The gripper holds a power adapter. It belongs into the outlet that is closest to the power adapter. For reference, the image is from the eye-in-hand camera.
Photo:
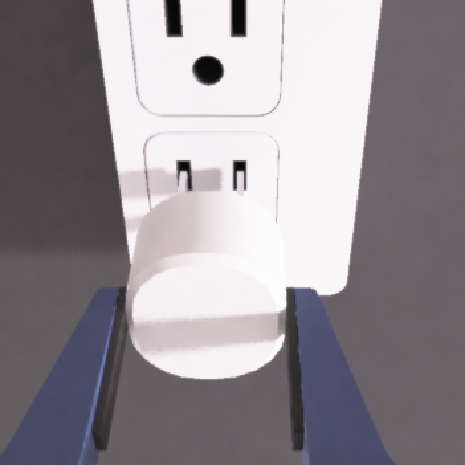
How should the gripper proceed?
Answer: It's lined up and straight, so guide it straight in.
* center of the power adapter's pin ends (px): [213, 201]
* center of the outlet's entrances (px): [212, 194]
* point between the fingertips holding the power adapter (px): [207, 296]
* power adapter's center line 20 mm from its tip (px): [210, 256]
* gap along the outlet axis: 2 mm
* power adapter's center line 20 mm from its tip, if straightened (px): [209, 256]
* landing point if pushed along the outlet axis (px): [213, 195]
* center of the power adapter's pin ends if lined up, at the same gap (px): [212, 200]
